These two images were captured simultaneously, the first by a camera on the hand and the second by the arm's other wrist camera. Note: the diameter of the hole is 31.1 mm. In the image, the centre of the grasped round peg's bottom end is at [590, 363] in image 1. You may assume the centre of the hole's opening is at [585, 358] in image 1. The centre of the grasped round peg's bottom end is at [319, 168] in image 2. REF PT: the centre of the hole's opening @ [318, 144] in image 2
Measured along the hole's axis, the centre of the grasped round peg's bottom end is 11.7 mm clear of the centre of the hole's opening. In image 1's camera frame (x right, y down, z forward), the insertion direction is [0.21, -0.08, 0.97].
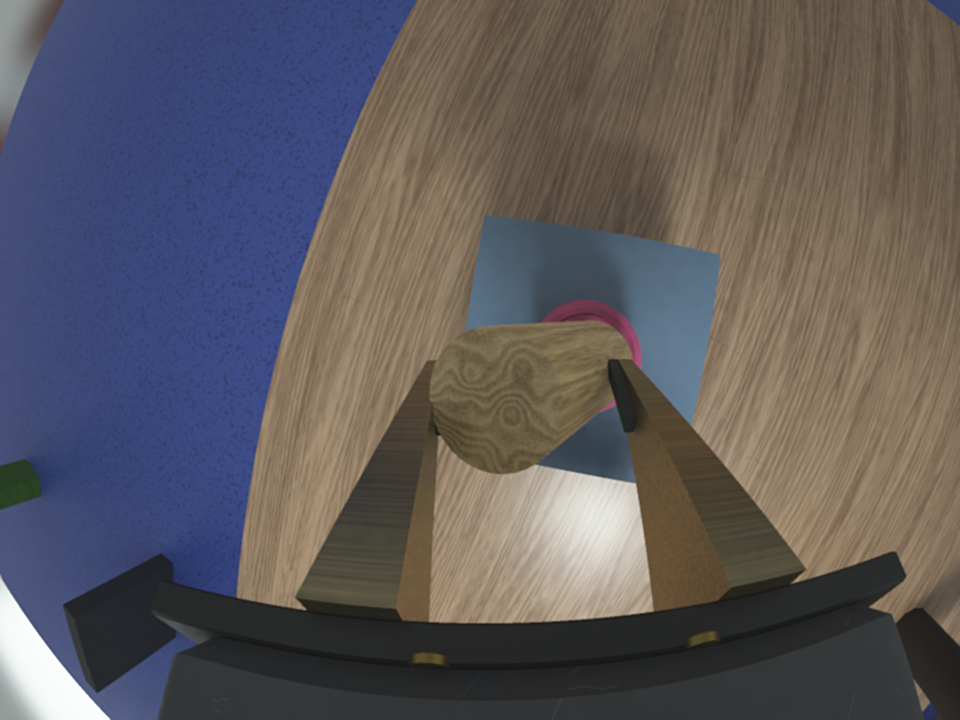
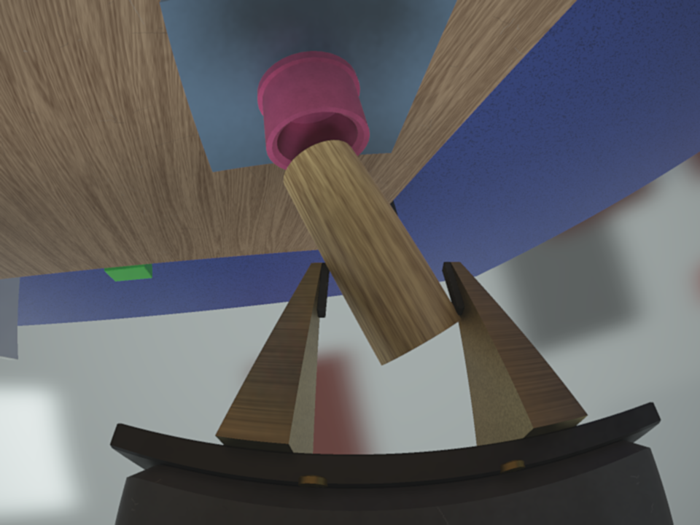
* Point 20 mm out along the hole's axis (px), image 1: [586, 362]
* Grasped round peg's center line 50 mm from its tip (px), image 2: [390, 289]
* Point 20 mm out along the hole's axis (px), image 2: [327, 188]
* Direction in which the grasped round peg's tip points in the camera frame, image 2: [-0.47, -0.84, 0.28]
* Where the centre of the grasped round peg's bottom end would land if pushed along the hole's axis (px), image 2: [314, 143]
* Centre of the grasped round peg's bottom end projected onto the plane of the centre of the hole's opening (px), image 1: [590, 360]
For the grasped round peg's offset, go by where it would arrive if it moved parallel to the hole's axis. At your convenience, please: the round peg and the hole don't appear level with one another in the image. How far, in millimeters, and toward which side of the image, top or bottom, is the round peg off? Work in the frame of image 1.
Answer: Toward the bottom, 0.8 mm
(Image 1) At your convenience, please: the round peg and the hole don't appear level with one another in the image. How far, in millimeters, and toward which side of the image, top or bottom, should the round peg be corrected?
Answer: Toward the top, 0.8 mm
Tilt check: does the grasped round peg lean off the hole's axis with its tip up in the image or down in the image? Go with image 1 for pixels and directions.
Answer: Up
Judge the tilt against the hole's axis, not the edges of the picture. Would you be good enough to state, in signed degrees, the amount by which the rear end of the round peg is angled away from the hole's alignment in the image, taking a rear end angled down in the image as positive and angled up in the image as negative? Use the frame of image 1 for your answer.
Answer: +2°
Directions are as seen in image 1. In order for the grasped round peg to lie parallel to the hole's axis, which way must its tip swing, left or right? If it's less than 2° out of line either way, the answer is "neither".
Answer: Left
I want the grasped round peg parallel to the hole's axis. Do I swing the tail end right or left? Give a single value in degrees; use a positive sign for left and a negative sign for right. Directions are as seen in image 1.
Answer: -16
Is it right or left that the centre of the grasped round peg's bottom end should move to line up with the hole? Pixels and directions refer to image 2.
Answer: Right
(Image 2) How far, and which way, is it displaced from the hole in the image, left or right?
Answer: 1.6 mm left
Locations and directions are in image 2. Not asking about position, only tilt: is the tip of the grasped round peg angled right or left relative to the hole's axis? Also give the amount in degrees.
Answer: Left, 17°
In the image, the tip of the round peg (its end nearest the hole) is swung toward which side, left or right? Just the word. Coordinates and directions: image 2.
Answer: left
